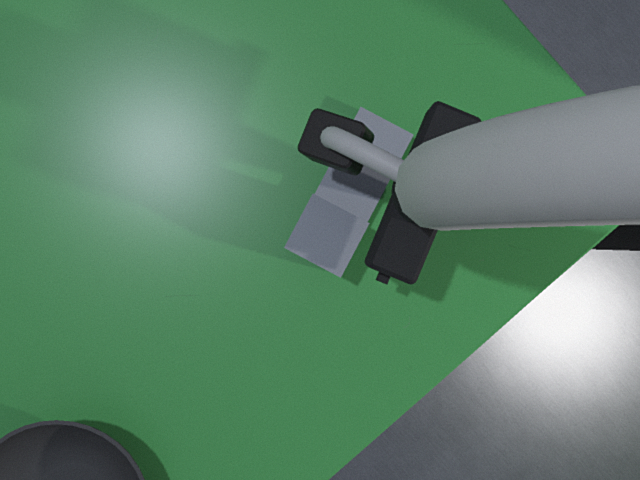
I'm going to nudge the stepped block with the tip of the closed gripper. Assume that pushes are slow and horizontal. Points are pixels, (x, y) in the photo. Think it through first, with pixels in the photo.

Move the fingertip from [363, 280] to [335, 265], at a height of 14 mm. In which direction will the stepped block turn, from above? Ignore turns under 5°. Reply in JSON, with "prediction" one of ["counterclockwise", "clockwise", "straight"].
Center of mass: [338, 212]
Looking along the push, its line passes 36 mm left of the center of mass.
Pushing on the left turns it clockwise.
Answer: {"prediction": "clockwise"}
